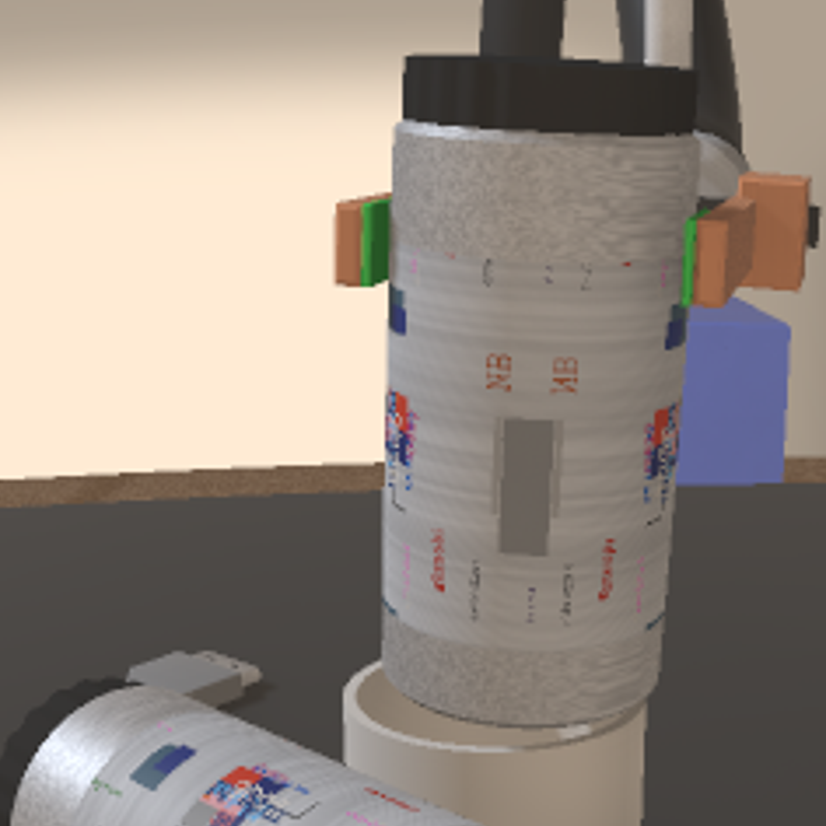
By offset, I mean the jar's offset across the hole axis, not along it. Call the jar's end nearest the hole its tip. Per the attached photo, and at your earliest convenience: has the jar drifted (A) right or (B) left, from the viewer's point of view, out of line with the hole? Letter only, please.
A
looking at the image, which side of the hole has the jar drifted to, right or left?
right
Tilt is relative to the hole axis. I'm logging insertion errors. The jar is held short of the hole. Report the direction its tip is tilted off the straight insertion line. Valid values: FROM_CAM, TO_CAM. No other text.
FROM_CAM
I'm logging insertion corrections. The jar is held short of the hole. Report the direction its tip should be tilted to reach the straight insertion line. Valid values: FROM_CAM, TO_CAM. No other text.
TO_CAM
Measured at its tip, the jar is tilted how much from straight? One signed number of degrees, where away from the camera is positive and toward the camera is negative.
+3°
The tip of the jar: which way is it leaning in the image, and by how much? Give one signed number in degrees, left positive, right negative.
2°
